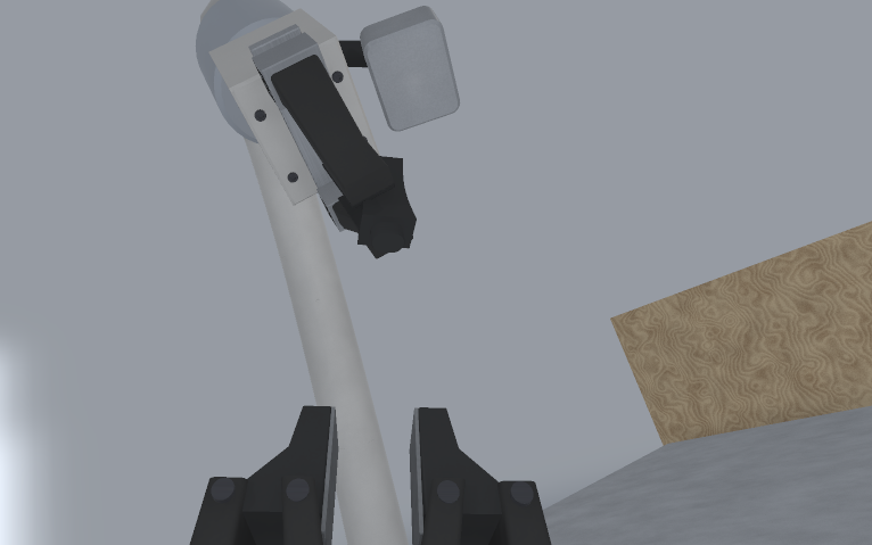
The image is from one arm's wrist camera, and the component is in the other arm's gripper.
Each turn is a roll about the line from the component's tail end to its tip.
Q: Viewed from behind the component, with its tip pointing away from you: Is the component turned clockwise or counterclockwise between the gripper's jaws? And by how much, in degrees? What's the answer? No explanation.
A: 27 degrees counterclockwise
